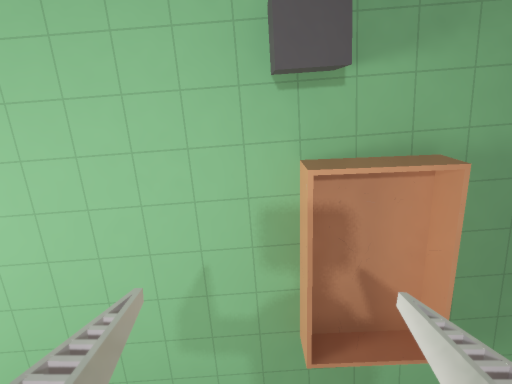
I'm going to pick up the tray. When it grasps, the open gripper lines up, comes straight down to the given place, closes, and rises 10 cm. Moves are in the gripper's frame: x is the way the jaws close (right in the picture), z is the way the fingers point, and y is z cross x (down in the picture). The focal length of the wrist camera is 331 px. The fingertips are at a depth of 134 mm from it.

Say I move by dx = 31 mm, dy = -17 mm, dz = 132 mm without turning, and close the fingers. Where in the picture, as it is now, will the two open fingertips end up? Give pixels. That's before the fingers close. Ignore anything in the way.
(235, 178) and (367, 181)

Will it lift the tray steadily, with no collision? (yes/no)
yes

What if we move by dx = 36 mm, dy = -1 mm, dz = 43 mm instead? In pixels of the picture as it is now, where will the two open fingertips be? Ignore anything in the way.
(237, 248) and (430, 252)

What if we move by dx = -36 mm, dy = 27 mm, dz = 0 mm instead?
(61, 349) and (305, 352)

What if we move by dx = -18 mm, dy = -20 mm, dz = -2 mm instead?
(89, 251) and (359, 256)

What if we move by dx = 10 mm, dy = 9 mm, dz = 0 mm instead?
(168, 313) and (418, 317)
